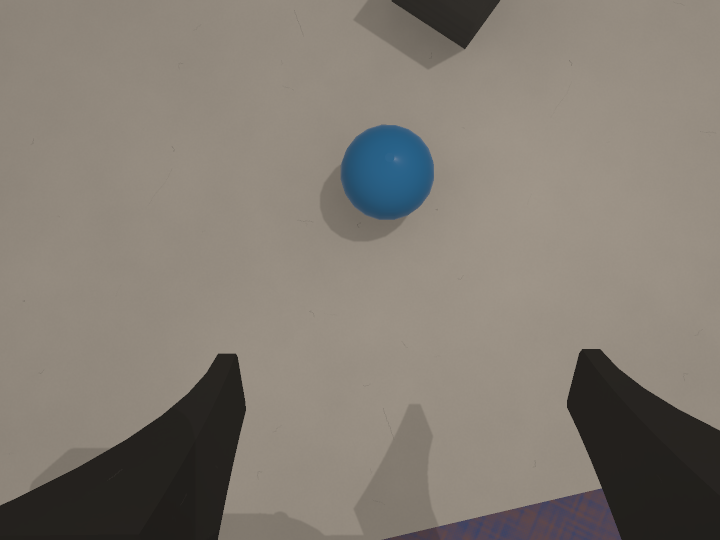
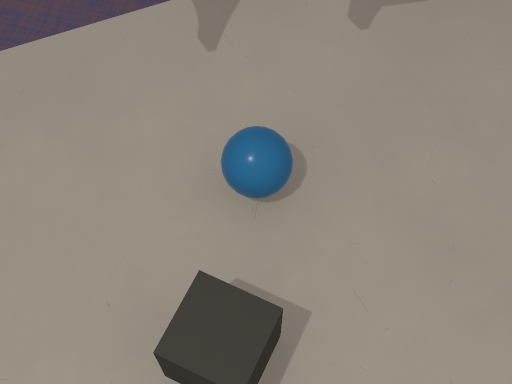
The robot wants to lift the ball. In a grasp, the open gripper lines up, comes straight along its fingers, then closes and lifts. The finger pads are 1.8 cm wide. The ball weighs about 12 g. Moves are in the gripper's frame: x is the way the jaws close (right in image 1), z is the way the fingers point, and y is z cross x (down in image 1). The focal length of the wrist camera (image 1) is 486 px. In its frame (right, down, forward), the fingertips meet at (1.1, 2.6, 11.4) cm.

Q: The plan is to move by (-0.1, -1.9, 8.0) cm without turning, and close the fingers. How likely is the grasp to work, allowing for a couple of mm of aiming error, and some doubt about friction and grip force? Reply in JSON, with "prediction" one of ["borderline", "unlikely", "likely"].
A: {"prediction": "likely"}

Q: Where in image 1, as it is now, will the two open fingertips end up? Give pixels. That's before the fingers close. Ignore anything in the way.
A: (279, 190) and (495, 187)

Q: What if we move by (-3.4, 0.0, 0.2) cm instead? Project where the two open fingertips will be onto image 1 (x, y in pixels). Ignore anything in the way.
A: (102, 376) and (427, 372)

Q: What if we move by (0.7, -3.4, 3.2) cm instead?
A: (277, 195) and (577, 191)

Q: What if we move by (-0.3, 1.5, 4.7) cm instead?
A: (268, 320) and (500, 317)

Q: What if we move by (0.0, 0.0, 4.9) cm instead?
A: (273, 278) and (514, 275)
